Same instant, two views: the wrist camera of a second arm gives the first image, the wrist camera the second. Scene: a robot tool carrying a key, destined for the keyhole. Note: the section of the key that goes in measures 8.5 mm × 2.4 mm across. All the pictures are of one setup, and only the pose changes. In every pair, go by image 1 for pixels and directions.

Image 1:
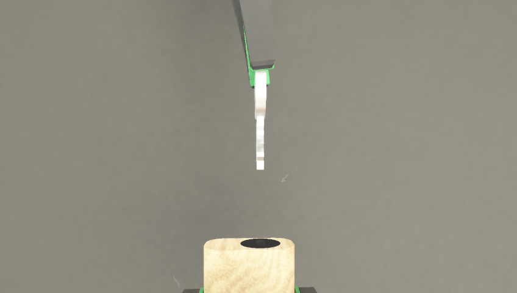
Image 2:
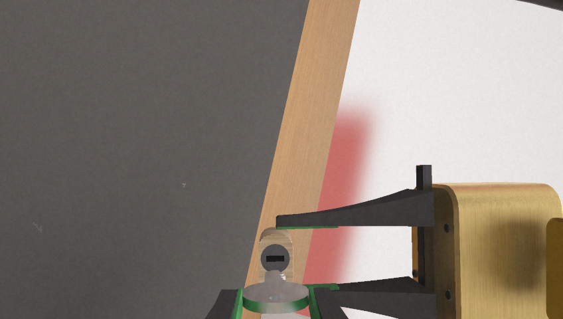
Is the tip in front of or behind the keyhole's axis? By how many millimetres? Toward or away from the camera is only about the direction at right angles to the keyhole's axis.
0.0 mm

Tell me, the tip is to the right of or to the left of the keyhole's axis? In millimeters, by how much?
0.0 mm

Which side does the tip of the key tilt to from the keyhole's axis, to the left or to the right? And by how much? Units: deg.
0°

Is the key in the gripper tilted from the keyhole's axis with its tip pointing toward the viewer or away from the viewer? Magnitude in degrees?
0°
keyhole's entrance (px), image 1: (260, 243)
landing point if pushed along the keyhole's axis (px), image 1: (260, 243)

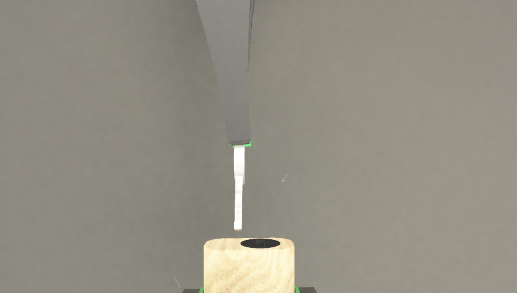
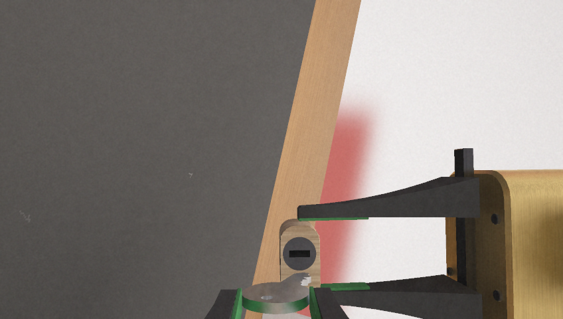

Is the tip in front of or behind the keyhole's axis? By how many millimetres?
in front, 2.4 mm

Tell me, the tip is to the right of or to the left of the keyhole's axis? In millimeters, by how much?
left, 8.0 mm

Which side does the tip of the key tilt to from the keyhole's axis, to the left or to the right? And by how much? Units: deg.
left, 1°

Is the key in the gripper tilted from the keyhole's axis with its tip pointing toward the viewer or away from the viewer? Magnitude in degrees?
toward, 25°
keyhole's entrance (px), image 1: (260, 243)
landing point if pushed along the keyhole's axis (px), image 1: (238, 245)
